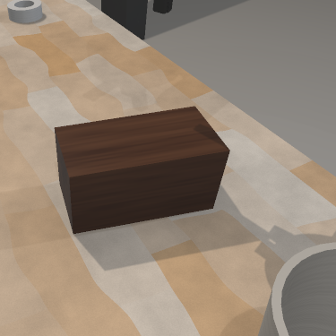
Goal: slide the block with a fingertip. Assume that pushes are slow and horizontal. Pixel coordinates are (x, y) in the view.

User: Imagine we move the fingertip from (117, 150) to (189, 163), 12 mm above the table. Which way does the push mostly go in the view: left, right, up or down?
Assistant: right

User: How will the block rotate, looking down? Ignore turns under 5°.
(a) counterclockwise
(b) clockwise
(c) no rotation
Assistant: b
